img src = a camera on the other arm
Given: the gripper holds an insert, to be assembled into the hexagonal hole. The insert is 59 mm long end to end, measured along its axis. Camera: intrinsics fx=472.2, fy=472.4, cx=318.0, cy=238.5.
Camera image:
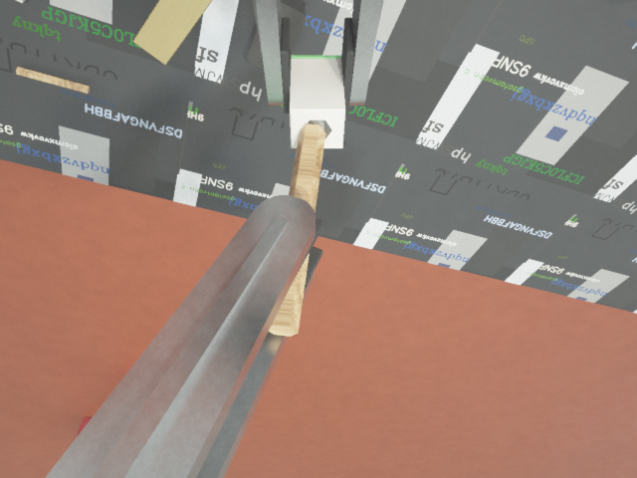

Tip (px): (312, 132)
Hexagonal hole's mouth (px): (317, 130)
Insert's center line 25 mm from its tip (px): (301, 204)
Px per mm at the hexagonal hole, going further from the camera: 2.7
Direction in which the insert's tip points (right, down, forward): [0.11, -0.87, 0.48]
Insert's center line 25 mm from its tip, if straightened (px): (313, 196)
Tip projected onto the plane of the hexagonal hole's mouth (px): (312, 130)
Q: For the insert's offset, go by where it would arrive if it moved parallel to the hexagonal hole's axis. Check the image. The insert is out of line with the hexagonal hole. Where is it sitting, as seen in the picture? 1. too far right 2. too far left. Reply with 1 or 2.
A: 2
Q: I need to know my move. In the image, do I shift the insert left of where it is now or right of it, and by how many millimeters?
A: Right of it, 1.3 mm
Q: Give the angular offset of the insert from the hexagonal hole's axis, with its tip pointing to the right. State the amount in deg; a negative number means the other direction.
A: 7.6
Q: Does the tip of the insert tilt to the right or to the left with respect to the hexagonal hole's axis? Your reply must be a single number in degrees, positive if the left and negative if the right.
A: -7.6
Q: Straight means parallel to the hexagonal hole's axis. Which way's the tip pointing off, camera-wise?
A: Toward the camera.
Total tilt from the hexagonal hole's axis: 11.2°
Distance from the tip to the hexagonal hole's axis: 1.3 mm
